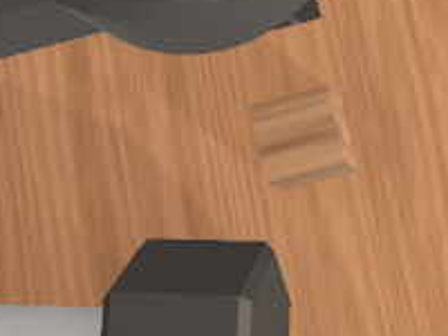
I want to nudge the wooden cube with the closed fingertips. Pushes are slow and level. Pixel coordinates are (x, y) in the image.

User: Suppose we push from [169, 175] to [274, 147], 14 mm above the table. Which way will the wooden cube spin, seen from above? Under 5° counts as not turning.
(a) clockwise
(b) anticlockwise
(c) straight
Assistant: c

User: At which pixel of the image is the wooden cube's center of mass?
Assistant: [304, 139]
